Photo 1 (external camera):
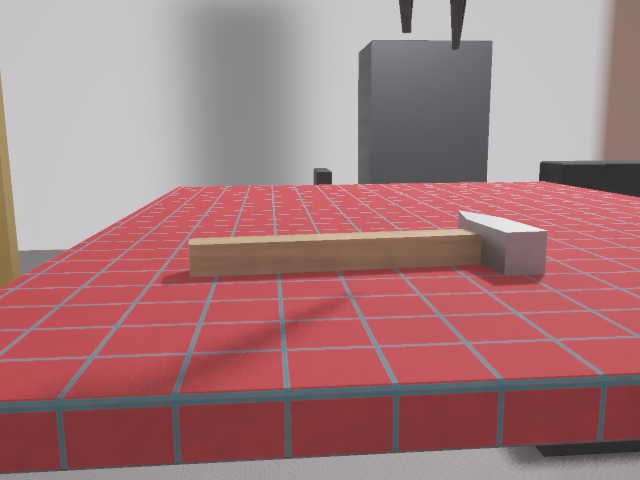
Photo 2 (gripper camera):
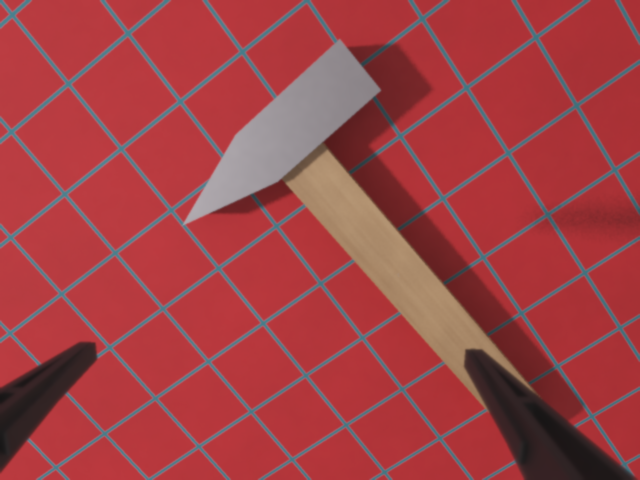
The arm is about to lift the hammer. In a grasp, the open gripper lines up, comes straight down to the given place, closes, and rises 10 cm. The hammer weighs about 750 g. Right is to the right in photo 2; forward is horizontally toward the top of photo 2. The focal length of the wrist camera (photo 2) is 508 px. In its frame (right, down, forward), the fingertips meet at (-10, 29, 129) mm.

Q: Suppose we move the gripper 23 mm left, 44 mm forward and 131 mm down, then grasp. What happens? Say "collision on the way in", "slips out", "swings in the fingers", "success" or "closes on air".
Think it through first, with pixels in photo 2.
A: Open fingertips: (157, 145) and (349, 149)
Their height above the table: 34 mm
Way in: clear.
Between the pads: nothing. They close 4 mm short of it.
Answer: closes on air
